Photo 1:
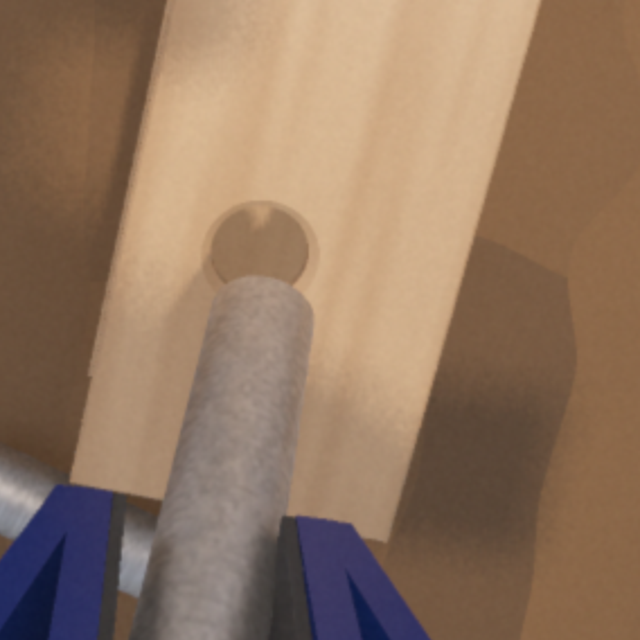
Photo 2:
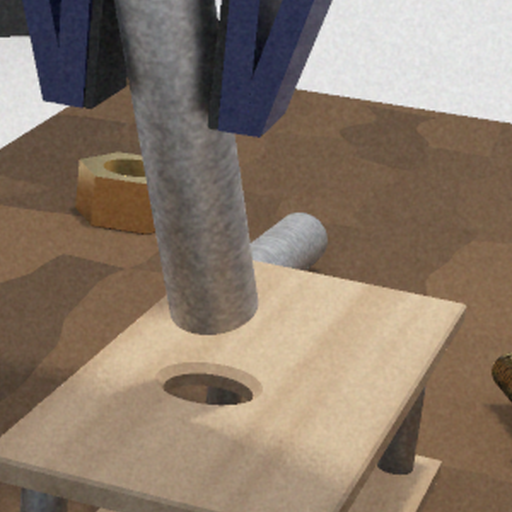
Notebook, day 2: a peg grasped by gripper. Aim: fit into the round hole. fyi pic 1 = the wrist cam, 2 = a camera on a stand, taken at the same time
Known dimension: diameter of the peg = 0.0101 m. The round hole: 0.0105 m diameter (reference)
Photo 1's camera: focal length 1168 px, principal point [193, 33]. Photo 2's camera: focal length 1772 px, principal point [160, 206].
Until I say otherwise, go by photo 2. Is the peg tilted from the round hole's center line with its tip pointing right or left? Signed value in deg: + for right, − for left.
+12.3

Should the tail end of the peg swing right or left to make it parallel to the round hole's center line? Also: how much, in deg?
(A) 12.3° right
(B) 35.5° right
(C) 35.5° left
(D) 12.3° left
A
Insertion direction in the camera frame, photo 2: [-0.10, 0.95, 0.29]
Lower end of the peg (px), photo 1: [263, 314]
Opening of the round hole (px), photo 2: [209, 383]
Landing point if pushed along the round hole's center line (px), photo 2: [204, 388]
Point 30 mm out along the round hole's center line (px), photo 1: [281, 409]
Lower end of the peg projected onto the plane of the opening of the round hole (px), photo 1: [257, 271]

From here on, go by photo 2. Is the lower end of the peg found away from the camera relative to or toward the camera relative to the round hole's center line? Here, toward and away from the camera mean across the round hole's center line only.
Toward

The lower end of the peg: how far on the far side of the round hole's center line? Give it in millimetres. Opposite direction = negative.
-1.7
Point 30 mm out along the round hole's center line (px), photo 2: [237, 133]
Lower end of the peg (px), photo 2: [214, 307]
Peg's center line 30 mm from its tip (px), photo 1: [207, 598]
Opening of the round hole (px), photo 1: [260, 256]
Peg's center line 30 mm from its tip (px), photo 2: [177, 79]

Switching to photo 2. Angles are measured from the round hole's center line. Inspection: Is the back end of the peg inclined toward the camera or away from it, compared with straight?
The back end is inclined 18.1° toward the camera.

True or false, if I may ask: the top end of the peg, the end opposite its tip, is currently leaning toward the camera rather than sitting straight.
True

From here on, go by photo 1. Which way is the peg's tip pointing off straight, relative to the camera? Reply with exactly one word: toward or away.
toward
